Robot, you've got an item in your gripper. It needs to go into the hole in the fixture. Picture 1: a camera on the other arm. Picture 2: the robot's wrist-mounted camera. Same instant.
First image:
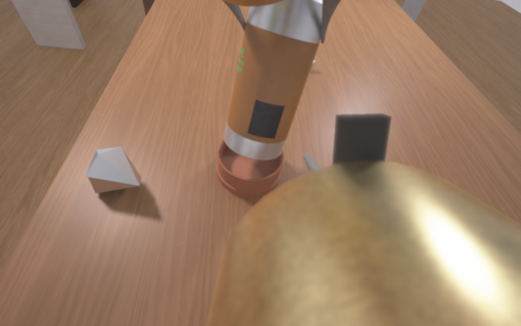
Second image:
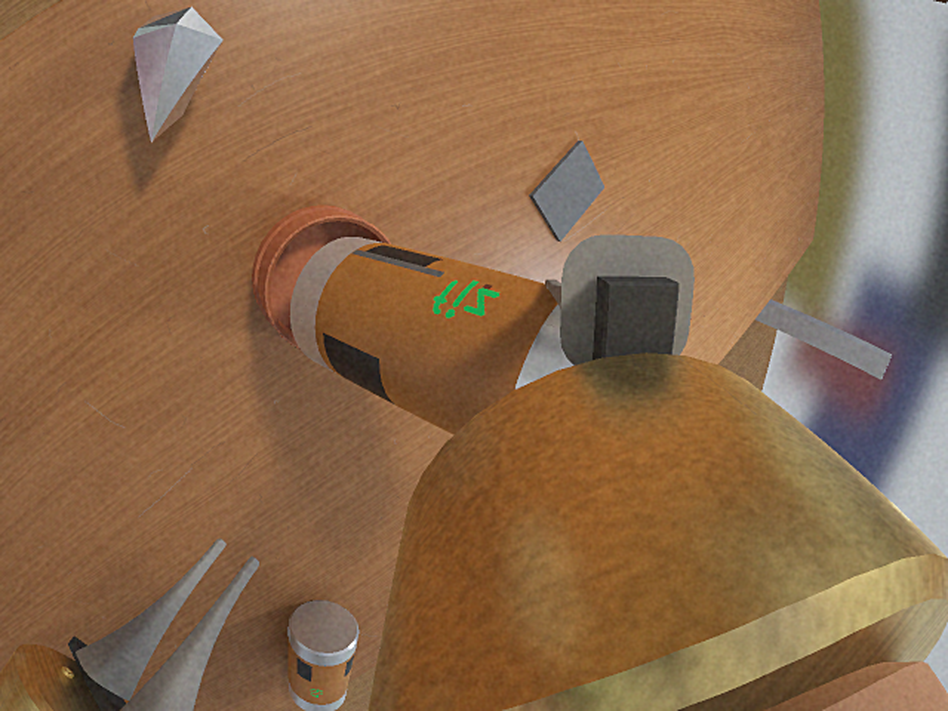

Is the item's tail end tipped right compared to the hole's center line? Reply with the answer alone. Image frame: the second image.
Yes
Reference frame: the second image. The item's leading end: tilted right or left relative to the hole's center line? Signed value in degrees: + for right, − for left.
-20
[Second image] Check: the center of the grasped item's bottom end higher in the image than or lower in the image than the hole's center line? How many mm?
Lower, 1.2 mm
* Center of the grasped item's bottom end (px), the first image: (253, 144)
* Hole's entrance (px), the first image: (251, 152)
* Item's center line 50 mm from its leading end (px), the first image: (264, 101)
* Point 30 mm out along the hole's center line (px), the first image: (253, 134)
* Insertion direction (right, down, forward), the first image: [-0.13, 0.62, 0.78]
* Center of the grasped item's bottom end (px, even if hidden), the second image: (342, 301)
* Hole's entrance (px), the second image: (336, 288)
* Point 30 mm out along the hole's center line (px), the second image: (356, 305)
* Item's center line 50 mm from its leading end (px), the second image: (417, 329)
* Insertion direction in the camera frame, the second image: [-0.58, -0.40, 0.71]
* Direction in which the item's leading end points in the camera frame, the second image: [-0.82, -0.32, 0.47]
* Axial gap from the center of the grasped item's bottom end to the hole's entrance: 17.6 mm
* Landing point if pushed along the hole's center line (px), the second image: (331, 291)
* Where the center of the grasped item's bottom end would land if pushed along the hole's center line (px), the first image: (251, 154)
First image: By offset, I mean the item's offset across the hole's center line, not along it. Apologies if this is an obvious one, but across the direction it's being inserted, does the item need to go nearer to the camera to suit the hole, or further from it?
further
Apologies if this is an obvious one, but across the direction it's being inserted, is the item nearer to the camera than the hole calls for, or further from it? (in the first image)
nearer
